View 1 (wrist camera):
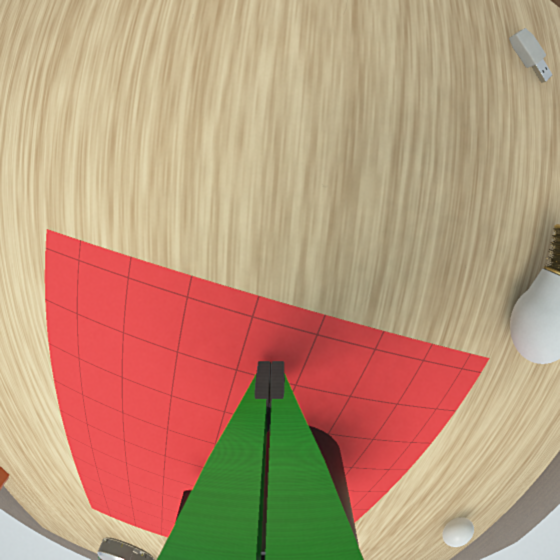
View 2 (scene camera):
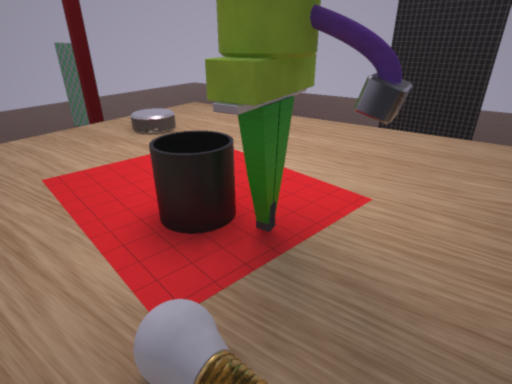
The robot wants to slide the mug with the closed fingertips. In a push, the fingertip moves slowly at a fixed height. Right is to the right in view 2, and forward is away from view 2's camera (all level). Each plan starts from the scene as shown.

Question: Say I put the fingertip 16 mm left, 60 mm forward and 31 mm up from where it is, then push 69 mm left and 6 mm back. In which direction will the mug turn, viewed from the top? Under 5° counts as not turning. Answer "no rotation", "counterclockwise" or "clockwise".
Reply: counterclockwise

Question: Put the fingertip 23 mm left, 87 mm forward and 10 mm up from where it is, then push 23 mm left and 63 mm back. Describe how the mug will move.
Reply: It slides, and turns clockwise by about 45° (seen from above).

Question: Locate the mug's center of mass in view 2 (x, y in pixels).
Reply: (197, 182)

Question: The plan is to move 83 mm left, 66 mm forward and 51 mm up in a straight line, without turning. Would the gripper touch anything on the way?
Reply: Yes

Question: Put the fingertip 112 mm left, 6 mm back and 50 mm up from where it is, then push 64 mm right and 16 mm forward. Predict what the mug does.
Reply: It slides, and turns counterclockwise by about 50° (seen from above).

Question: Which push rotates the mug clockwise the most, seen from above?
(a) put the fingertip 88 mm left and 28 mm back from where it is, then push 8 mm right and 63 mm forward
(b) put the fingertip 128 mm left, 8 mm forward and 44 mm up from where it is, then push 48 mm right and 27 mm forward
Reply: (a)

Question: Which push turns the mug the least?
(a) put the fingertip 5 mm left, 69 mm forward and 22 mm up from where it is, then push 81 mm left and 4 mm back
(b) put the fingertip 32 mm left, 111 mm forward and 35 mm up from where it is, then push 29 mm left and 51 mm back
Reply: (b)

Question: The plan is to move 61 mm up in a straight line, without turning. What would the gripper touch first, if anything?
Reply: Nothing

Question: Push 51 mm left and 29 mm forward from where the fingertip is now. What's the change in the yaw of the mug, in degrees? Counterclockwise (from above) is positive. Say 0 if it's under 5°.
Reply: 0

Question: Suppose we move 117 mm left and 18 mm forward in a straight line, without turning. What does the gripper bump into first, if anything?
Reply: The mug
